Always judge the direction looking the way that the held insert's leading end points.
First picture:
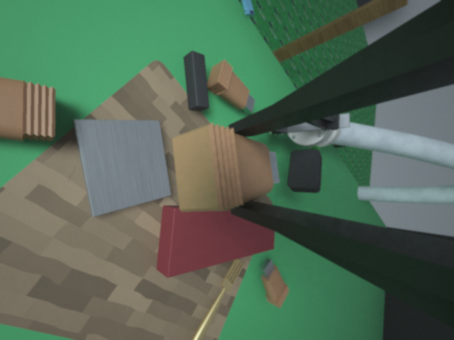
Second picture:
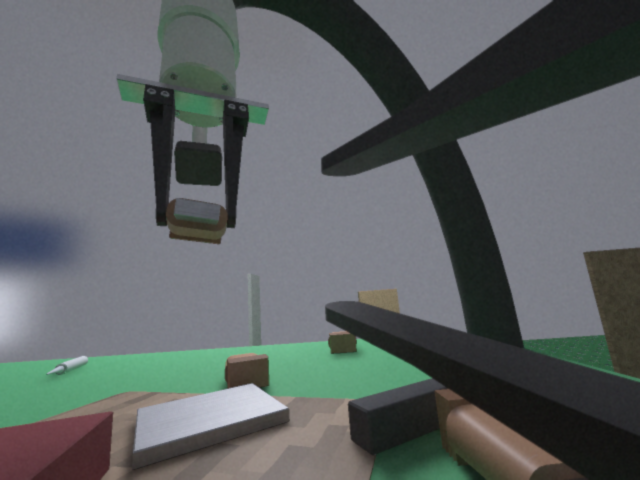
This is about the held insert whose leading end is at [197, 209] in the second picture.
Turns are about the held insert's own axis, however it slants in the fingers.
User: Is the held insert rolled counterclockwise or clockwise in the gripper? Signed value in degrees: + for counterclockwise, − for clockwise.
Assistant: 7
